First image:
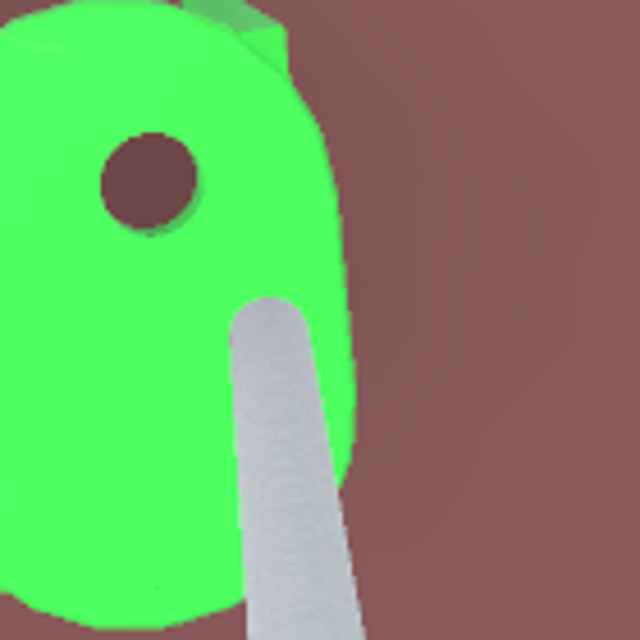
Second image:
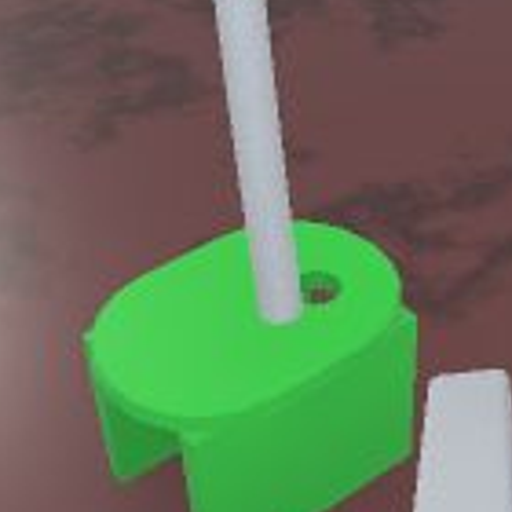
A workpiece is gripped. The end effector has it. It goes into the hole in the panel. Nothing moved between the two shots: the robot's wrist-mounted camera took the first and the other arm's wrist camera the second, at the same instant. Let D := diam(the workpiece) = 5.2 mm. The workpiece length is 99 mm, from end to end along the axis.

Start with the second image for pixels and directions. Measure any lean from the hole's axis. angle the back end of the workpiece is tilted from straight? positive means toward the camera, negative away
-7°
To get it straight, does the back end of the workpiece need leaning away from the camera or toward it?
Toward the camera
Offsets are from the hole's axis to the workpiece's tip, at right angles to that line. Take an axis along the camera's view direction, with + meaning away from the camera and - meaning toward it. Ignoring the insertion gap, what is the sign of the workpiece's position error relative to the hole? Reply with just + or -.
-
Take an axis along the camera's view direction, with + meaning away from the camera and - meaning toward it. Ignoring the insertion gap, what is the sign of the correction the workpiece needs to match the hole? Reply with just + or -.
+
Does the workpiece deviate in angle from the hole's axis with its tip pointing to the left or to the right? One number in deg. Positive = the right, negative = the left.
5
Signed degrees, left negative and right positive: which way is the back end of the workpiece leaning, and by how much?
-5°
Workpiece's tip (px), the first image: [269, 336]
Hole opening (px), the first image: [151, 184]
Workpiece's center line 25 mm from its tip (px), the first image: [280, 432]
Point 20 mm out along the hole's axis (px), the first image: [197, 237]
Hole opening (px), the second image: [315, 287]
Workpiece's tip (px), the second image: [281, 310]
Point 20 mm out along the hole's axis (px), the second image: [313, 159]
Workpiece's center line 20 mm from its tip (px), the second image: [260, 162]
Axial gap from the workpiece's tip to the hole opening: 5.4 mm
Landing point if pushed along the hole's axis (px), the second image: [283, 343]
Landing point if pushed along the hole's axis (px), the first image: [255, 320]
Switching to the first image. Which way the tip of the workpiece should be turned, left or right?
It should be turned to the left.
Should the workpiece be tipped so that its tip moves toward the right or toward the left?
Its tip should move toward the left.
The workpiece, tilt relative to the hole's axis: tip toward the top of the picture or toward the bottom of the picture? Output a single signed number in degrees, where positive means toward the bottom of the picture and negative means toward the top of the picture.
-1
